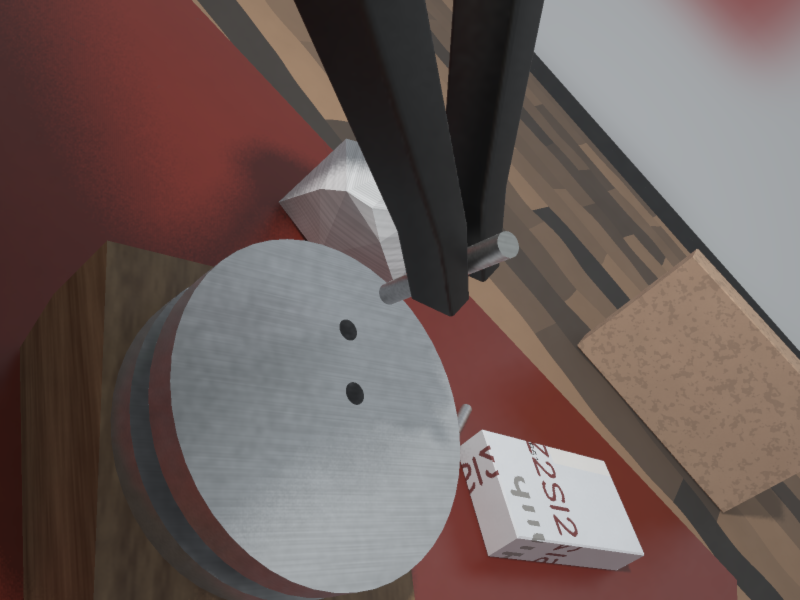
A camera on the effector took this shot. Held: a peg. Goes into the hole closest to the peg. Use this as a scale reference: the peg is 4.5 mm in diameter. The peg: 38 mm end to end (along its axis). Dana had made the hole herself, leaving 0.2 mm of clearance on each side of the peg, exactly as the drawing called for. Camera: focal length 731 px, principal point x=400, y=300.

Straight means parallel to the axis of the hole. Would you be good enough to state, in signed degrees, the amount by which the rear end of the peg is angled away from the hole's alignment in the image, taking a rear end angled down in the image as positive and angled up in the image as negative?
+4°
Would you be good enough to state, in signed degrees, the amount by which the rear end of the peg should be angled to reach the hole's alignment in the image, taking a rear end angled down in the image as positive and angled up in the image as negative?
-4°
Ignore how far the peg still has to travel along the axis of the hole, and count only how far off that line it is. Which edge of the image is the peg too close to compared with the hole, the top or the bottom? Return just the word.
top
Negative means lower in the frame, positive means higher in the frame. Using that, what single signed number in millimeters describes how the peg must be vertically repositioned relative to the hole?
-2 mm
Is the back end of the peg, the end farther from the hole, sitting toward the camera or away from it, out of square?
Toward the camera
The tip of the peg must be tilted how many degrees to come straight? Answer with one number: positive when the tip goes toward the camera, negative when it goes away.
+16°
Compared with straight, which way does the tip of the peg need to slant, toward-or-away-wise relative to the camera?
Toward the camera
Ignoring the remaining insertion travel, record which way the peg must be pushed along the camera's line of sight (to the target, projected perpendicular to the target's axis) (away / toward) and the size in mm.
Toward, 3 mm
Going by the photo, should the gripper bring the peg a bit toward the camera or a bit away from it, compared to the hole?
A bit toward the camera, 3 mm.
